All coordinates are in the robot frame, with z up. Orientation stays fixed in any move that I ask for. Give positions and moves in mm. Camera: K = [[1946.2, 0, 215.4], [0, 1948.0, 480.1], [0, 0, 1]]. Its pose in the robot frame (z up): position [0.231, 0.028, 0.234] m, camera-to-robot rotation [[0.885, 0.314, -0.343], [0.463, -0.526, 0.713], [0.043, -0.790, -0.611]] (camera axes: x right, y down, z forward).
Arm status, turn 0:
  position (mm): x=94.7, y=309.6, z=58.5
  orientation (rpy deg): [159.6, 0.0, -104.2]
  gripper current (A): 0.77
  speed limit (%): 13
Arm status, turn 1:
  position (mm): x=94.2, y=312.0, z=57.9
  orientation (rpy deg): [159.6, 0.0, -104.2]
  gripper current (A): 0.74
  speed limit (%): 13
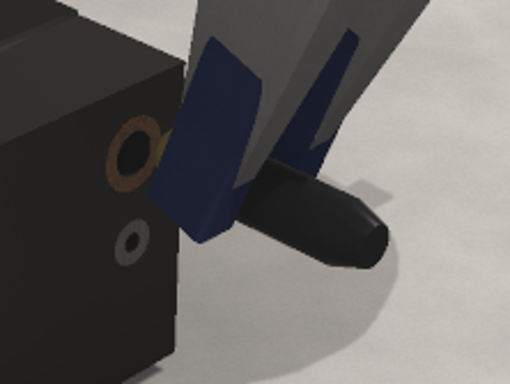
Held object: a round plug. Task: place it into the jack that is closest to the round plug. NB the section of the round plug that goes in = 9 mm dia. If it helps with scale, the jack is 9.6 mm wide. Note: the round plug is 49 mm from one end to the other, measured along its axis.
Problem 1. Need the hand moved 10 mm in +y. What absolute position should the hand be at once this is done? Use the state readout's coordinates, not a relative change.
x=94.2, y=322.0, z=57.9
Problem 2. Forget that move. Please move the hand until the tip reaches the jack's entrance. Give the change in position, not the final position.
x=-8.3, y=2.5, z=-4.8
